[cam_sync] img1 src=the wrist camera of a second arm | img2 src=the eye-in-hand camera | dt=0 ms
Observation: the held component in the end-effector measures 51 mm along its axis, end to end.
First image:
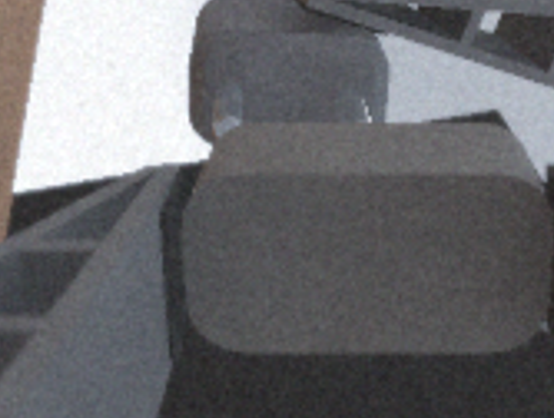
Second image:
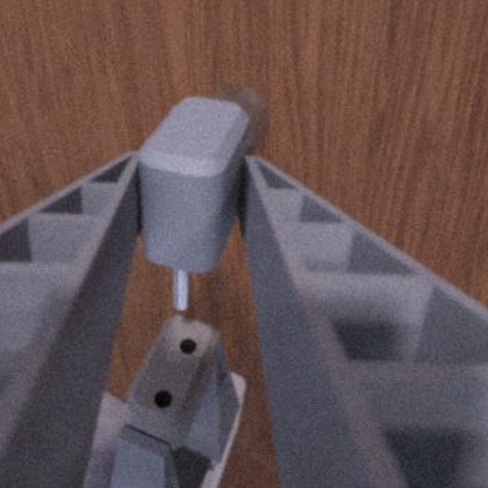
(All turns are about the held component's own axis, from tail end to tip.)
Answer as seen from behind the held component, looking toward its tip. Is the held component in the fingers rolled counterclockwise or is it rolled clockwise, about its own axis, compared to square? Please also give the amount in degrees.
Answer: clockwise, 17°

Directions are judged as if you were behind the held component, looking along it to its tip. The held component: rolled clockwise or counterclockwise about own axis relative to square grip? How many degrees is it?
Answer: clockwise, 17°

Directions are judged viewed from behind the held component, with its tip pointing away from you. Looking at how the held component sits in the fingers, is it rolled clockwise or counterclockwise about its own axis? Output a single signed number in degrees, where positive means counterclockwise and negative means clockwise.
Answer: -17

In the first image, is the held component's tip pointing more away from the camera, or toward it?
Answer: toward
